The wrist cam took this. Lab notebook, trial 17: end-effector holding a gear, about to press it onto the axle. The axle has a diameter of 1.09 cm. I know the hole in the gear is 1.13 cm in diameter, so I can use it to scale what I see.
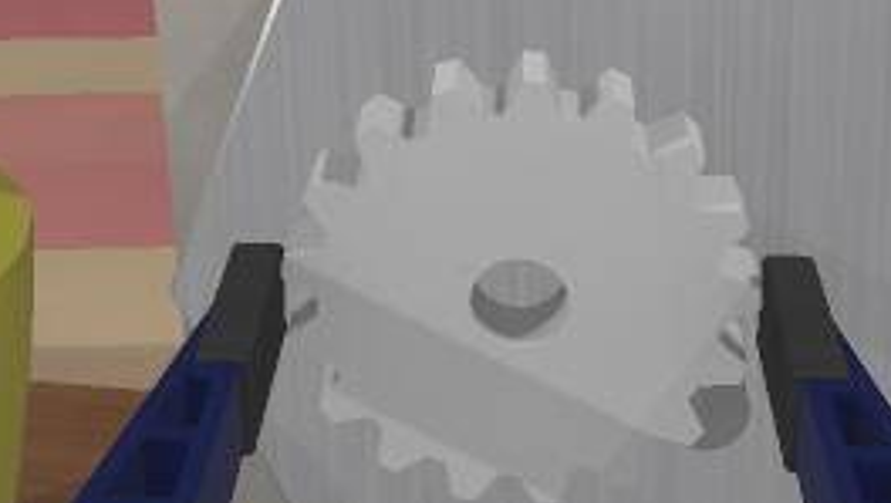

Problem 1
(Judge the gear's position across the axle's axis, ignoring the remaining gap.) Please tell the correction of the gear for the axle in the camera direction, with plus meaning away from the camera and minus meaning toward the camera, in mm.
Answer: +23 mm
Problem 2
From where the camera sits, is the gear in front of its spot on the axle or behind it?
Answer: in front
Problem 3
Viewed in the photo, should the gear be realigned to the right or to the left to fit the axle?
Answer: Right
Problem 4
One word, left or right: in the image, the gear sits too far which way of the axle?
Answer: left
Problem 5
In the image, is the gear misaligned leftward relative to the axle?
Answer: Yes
